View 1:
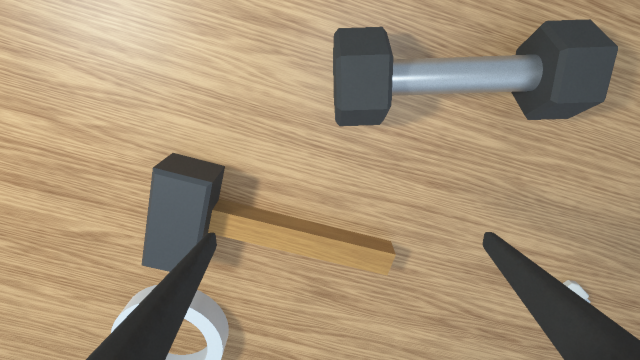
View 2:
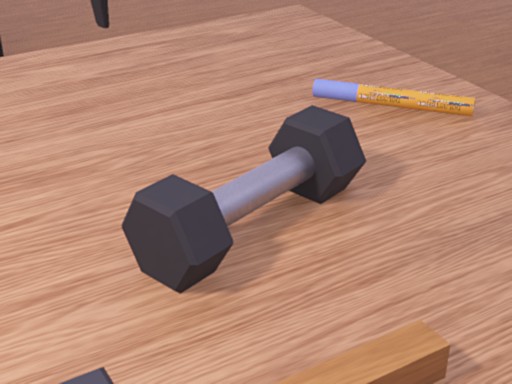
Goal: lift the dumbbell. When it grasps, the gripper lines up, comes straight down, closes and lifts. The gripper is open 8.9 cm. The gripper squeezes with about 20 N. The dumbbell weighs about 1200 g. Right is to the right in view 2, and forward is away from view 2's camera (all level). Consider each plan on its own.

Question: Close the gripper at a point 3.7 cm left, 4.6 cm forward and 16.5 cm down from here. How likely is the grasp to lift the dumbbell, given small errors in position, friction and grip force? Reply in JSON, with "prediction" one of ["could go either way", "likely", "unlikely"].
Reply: {"prediction": "could go either way"}

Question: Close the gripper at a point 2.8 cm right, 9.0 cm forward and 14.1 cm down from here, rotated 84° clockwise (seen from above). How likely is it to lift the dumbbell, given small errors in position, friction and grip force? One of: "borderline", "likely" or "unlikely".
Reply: unlikely

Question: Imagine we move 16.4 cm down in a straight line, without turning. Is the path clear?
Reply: Yes
